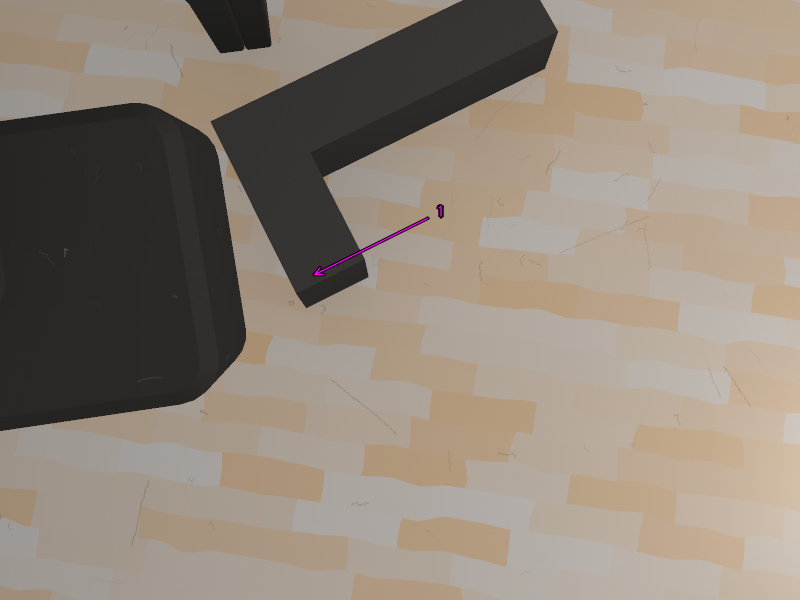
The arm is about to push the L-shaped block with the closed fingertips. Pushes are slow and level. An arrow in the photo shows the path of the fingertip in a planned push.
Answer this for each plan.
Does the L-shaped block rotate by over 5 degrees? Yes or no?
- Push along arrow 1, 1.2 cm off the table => Yes
